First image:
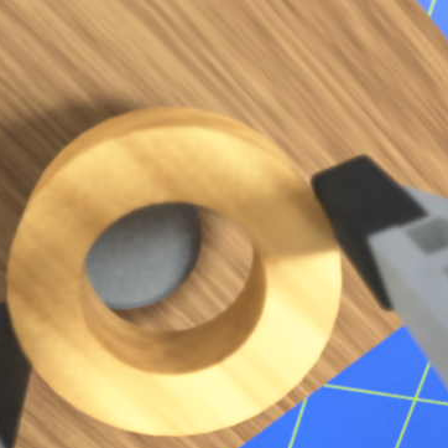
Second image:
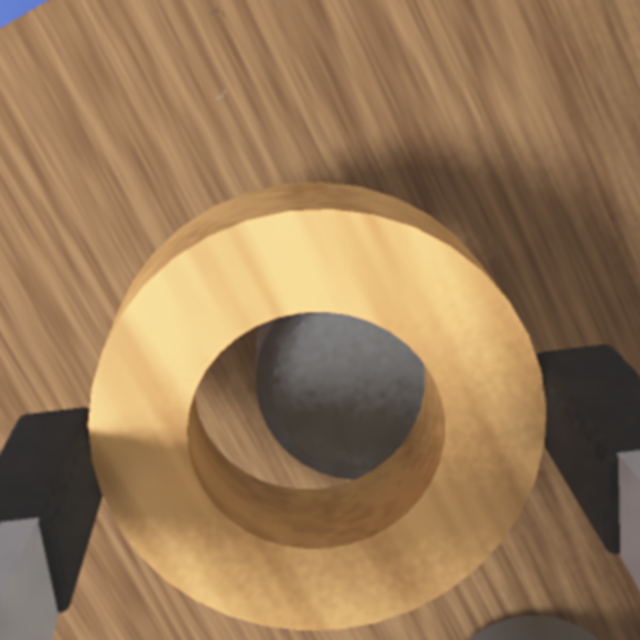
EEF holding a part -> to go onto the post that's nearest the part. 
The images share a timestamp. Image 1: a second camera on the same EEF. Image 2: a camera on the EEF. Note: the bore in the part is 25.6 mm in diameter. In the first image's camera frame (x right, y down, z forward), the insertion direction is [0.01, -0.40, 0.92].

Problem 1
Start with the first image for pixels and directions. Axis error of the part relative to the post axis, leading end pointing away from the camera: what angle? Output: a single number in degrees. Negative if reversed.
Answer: 4
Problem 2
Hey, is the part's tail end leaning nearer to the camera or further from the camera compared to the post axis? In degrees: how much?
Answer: 4 degrees nearer
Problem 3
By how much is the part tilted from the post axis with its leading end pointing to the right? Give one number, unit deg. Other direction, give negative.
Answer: 1
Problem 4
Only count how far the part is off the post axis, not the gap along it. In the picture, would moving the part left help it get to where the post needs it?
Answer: Yes
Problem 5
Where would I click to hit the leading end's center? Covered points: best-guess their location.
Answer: [168, 254]
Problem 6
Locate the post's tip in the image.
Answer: [124, 245]
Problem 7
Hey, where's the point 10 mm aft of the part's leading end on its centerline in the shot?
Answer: [170, 280]
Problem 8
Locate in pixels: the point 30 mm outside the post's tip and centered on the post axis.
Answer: [129, 341]
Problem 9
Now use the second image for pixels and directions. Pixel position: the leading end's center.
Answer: [309, 385]
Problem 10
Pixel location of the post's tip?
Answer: [362, 385]
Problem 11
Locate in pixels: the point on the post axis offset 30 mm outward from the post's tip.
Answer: [389, 481]
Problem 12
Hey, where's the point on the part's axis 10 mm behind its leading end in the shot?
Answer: [313, 419]
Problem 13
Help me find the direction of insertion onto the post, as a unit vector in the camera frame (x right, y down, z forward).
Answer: [0.05, -0.29, 0.96]
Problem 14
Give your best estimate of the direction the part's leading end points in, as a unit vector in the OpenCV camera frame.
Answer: [0.03, -0.36, 0.93]
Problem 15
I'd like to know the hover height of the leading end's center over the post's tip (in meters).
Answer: 0.0047
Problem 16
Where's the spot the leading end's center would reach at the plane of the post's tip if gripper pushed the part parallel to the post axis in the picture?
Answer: [307, 373]
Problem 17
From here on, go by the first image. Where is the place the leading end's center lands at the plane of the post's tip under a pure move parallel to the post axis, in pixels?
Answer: [165, 242]
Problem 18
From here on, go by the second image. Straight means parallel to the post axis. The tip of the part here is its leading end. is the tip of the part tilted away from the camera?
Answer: no
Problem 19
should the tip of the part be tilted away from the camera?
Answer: yes
